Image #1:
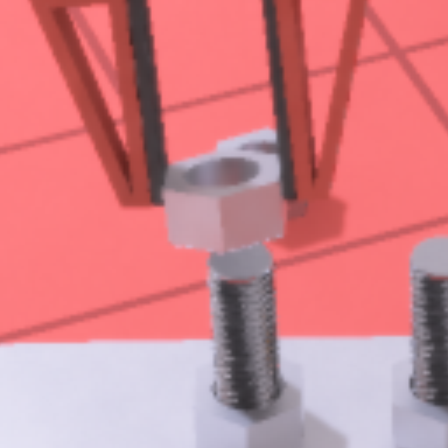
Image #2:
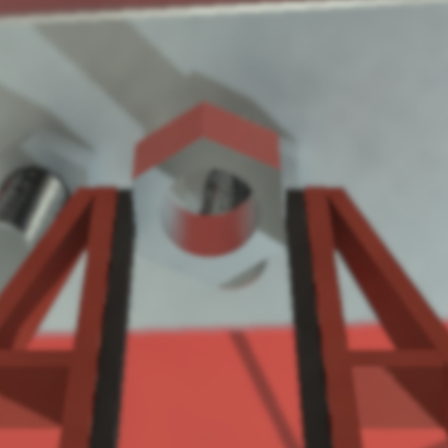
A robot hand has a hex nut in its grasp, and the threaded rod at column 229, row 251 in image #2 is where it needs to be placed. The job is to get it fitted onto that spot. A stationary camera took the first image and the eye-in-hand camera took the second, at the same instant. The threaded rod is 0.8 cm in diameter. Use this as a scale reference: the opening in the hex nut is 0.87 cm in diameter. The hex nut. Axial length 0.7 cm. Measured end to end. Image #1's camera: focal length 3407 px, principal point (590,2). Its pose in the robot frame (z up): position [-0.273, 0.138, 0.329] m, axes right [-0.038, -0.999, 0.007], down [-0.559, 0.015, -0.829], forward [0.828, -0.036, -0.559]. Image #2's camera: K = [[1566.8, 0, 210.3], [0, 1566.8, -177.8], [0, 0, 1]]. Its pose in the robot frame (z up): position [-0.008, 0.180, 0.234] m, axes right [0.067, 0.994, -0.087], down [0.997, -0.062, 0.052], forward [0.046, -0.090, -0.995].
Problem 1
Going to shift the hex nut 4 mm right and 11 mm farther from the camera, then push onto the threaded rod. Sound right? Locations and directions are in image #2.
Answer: No. Swing the hex nut's rear end 8 degrees left and 13 degrees closer to the camera, pivoting on its leading end. Then make that move, and guide it straight on.
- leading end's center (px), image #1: (229,228)
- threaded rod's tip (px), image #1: (240,258)
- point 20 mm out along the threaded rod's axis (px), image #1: (231,120)
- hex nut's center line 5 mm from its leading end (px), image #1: (224,187)
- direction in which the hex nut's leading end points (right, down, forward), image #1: [0.07, 0.94, 0.33]
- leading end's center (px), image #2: (209,173)
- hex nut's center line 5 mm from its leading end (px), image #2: (209,202)
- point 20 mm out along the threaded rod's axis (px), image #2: (211,326)
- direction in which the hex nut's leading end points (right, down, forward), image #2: [0.00, -0.30, 0.96]
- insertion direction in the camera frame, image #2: [0.09, -0.05, 0.99]
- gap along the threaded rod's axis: 13 mm
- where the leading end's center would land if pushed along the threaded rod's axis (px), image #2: (221,135)
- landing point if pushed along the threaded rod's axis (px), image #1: (235,322)
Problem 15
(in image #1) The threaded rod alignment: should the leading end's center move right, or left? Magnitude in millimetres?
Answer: 1 mm right
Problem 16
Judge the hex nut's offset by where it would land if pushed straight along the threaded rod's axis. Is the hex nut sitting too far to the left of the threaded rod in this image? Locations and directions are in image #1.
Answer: Yes
